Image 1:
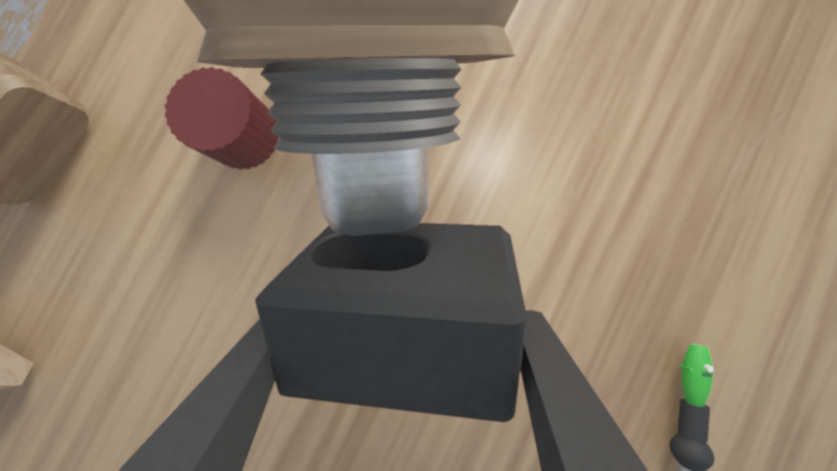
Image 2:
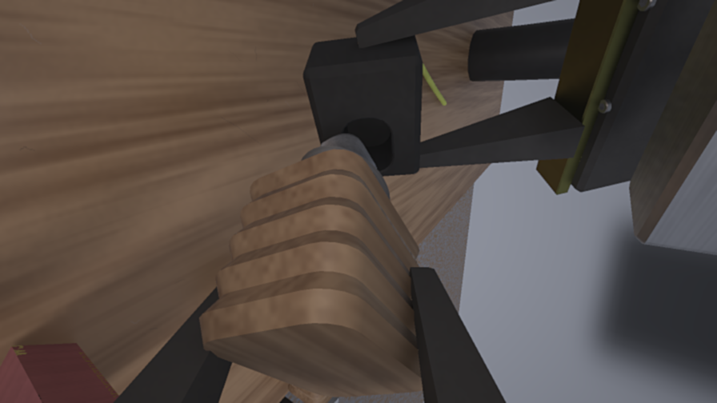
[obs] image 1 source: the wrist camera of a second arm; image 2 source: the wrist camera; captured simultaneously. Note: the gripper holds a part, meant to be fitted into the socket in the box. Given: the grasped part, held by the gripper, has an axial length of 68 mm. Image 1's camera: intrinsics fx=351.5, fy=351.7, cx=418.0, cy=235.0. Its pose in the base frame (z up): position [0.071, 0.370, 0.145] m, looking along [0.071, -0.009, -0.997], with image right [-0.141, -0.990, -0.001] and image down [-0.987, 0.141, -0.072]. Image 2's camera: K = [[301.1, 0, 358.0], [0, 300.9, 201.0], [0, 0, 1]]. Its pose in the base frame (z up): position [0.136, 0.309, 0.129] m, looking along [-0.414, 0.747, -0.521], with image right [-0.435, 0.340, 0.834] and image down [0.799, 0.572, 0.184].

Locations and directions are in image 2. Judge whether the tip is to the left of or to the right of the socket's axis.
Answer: Left

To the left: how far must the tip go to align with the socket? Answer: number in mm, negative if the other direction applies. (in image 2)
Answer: -6.8

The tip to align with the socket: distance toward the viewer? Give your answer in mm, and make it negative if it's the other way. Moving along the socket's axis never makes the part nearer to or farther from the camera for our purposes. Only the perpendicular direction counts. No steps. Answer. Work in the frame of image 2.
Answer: 1.4

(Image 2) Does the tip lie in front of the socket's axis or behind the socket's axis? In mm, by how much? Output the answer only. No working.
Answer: 1.4 mm behind

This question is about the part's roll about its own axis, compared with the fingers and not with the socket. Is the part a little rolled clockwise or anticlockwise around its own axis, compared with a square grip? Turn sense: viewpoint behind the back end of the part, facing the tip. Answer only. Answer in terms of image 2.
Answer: Anticlockwise

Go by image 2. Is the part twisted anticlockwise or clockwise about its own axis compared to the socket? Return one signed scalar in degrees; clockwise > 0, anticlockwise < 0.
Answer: -20

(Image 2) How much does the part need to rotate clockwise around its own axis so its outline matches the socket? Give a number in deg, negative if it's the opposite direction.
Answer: 20

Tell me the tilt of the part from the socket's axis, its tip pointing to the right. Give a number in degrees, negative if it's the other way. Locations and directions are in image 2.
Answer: 0
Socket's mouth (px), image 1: (370, 247)
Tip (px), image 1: (376, 221)
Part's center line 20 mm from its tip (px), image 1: (369, 127)
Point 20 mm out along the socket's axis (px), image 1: (361, 150)
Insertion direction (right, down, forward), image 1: [0.03, 0.92, 0.40]
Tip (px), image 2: (348, 156)
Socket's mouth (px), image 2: (368, 148)
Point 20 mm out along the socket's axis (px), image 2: (367, 187)
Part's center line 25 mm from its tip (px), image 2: (344, 209)
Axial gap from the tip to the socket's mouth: 3.2 mm
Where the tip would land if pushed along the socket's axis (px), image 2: (349, 151)
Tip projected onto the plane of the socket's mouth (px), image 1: (377, 234)
